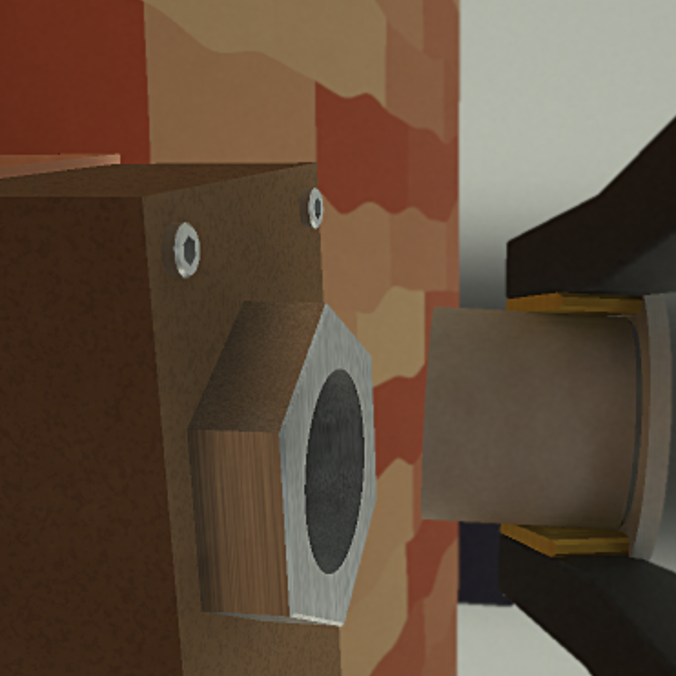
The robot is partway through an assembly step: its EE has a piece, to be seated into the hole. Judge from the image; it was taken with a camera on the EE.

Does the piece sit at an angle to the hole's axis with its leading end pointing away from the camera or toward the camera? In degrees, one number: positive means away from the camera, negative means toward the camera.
-9.6
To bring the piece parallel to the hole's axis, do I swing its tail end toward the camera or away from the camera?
Toward
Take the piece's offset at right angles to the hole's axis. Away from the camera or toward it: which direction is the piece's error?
Toward the camera.
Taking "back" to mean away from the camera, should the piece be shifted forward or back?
back
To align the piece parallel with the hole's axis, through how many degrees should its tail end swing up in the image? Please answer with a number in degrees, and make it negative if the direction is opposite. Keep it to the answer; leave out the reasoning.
0.9
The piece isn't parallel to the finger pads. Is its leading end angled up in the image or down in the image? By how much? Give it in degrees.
1.7° up
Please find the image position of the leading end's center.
(428, 412)
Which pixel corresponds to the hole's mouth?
(337, 470)
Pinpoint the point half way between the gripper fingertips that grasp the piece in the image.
(542, 416)
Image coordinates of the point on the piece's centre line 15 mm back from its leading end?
(569, 420)
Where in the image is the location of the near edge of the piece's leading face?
(424, 409)
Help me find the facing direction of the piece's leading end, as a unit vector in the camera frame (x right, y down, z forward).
[-1.00, -0.05, 0.00]
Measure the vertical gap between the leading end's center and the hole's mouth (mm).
11
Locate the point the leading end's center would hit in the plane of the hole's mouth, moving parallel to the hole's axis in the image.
(325, 409)
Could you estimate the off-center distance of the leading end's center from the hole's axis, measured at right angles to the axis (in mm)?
9
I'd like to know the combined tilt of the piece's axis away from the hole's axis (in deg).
9.7
